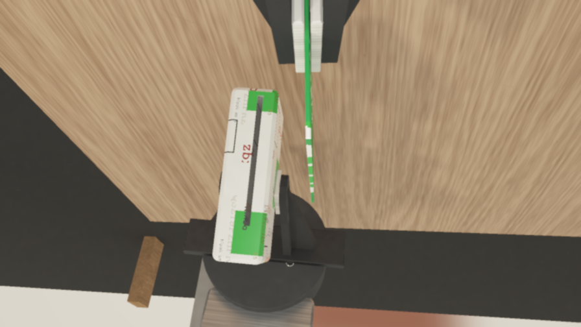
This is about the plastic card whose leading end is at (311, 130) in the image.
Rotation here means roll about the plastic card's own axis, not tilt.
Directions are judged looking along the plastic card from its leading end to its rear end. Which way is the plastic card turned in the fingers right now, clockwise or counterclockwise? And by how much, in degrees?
0 degrees
